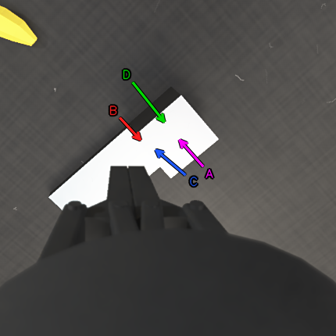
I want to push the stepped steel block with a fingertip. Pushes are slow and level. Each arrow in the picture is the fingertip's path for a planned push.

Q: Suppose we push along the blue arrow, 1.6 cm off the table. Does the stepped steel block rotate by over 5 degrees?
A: No.
